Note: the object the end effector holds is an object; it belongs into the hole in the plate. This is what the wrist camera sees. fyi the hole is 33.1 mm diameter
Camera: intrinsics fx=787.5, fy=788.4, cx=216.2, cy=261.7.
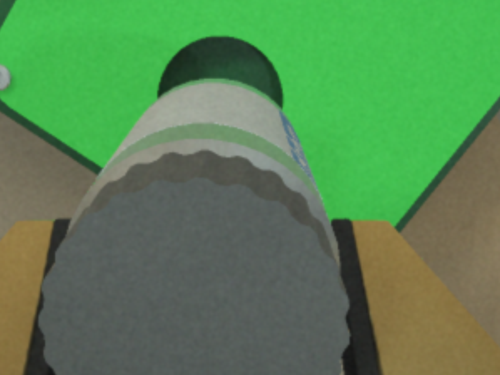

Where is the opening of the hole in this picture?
x=219, y=101
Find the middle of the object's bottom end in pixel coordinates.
x=214, y=165
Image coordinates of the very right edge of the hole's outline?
x=283, y=101
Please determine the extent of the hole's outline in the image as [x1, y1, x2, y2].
[157, 35, 283, 163]
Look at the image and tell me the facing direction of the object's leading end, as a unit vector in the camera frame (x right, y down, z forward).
[0.03, -0.34, 0.94]
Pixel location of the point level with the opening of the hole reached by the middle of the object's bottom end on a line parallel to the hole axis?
x=228, y=101
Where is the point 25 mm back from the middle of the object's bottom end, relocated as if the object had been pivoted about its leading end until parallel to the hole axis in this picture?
x=206, y=206
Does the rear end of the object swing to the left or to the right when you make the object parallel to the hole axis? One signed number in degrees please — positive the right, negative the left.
-1.3
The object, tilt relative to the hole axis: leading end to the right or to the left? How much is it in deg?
1.3° left
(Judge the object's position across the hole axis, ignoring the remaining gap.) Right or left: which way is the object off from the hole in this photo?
It's off to the right.
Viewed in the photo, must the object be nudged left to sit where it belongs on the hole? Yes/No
Yes
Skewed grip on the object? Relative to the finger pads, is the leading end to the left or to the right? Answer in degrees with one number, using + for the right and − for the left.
2.5
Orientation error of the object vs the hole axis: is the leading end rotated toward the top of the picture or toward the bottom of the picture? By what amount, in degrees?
1.1° down
